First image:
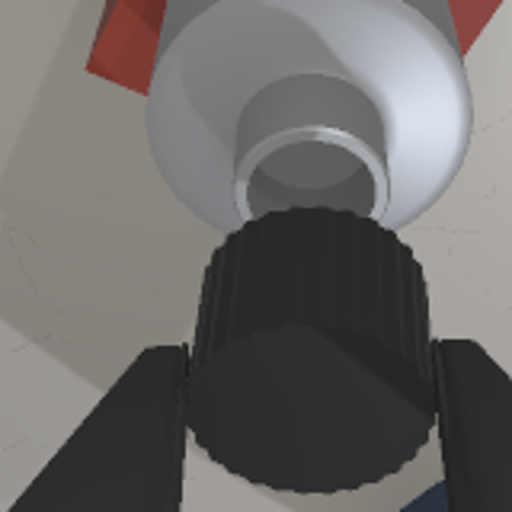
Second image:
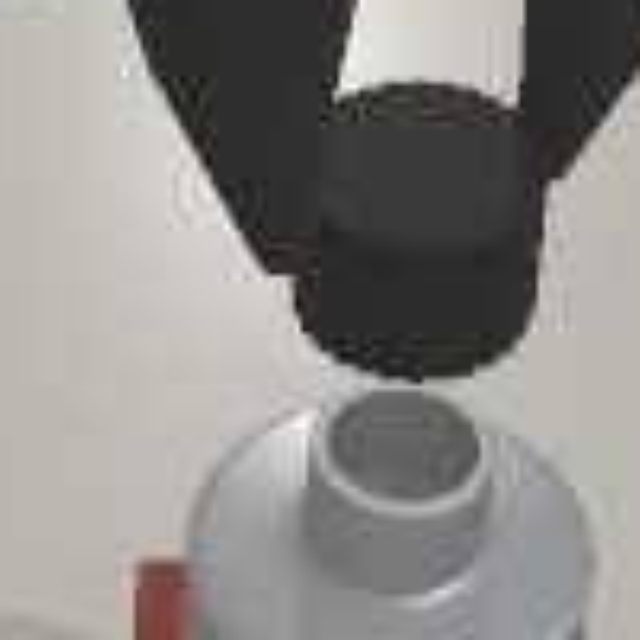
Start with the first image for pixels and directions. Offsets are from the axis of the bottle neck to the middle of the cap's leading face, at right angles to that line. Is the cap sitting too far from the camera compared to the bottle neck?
No
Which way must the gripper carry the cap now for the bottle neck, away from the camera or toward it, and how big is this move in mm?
Away from the camera, 1.9 mm.
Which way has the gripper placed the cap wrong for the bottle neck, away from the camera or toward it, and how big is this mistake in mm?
Toward the camera, 1.9 mm.
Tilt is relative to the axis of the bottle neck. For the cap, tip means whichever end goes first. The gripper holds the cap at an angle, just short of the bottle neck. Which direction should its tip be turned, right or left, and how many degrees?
Left, 3 degrees
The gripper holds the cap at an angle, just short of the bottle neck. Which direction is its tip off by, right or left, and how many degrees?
Right, 3 degrees
